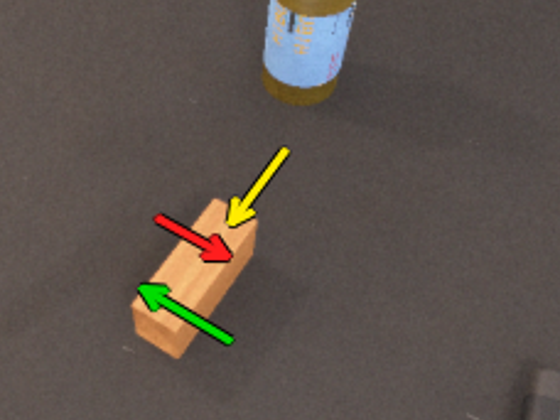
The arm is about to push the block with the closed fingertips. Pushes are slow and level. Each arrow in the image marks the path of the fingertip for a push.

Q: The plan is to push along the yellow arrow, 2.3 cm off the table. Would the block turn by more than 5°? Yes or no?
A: No
